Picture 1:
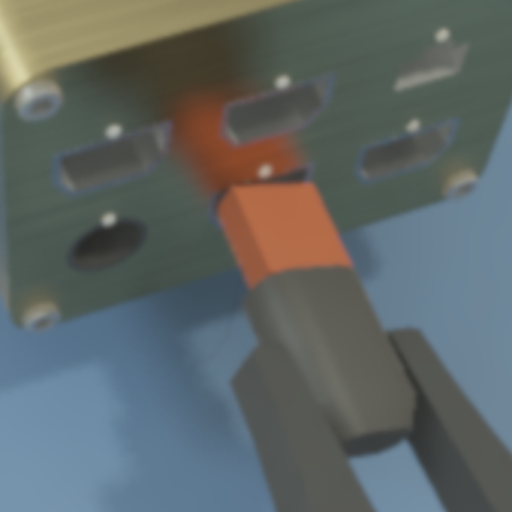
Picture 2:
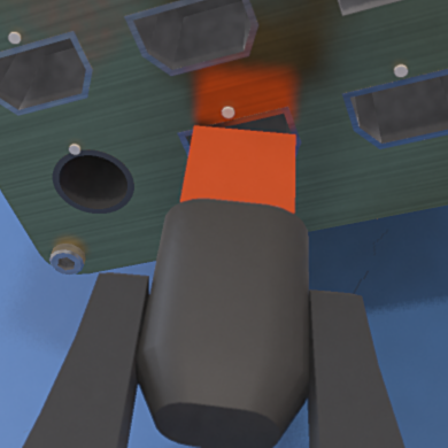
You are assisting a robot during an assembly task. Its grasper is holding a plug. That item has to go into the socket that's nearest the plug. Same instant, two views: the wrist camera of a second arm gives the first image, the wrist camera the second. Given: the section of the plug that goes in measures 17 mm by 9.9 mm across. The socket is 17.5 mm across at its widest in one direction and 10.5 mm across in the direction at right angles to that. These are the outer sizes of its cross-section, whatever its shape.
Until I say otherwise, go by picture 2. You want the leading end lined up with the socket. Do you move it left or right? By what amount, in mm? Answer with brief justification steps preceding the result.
Leading end at (243, 151), socket at (243, 148)
Gap along the axis ≈ 0.5 mm
Pushed straight in, it lands at (243, 149)
Its miss has a component of 0.2 px left
Scale that way ≈ 5.86 px/mm
Offset = 0.2 / 5.86 = 0.0 mm
Answer: 0.0 mm

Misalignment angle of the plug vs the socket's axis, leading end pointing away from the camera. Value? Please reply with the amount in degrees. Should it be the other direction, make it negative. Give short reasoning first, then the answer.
Leading end at (243, 151)
30 mm back along its center line: (229, 297)
If it were straight, that would be at (235, 289)
The difference has a component of 8.2 px away from the camera
At about 5.06 px/mm, that's 8.2 / 5.06 = 1.6 mm
Its back end leans asin(1.6 / 30) = 3° that way, so its leading end points toward the camera
Answer: -3

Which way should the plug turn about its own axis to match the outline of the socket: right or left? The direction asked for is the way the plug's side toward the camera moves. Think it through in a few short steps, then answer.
Across its leading end, its midline runs from (193, 146) to (293, 156)
Matched to the socket, that would run from (196, 160) to (291, 142)
So it's rolled about 21° right
Answer: left
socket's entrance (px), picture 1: (259, 198)
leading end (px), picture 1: (259, 201)
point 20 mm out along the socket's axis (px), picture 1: (307, 289)
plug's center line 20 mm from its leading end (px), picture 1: (303, 296)
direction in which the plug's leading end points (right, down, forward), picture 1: [-0.33, -0.83, 0.45]
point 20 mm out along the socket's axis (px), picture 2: (238, 232)
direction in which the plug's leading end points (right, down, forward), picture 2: [0.13, -0.54, 0.83]
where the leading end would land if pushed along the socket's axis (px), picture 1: (258, 199)

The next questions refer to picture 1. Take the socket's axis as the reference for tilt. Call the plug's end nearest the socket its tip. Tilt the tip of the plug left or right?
Left

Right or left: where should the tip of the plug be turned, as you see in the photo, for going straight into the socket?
left
